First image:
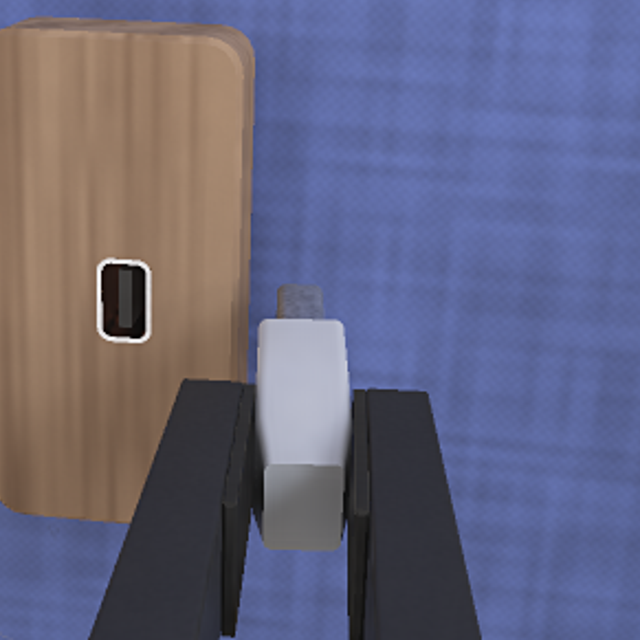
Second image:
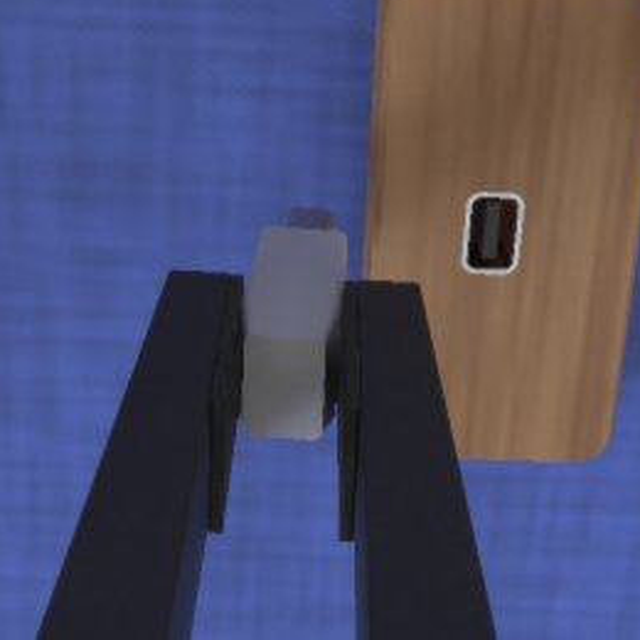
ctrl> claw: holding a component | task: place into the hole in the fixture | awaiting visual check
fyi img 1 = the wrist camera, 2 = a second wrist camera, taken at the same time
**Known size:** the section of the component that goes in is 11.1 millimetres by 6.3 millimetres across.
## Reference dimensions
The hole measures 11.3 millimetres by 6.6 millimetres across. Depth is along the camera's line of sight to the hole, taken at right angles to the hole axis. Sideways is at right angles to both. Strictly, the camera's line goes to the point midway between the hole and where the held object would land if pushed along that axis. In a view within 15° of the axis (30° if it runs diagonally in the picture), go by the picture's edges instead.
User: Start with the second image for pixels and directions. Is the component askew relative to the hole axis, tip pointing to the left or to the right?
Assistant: Right

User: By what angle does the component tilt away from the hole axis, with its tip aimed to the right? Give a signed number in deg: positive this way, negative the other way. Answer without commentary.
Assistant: 4

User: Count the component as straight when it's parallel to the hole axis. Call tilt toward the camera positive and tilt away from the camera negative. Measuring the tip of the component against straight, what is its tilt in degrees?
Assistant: -9°

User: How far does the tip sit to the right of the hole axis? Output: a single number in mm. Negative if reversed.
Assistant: -25.0
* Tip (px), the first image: [299, 318]
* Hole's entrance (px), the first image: [124, 301]
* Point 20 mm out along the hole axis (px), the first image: [84, 362]
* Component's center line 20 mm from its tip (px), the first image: [300, 405]
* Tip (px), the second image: [309, 245]
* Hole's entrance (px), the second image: [492, 233]
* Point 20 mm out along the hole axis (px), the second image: [522, 315]
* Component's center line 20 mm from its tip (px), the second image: [297, 310]
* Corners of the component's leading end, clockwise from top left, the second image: [288, 205], [334, 209], [330, 285], [285, 282]
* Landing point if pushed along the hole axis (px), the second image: [308, 233]
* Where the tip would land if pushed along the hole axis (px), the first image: [301, 309]
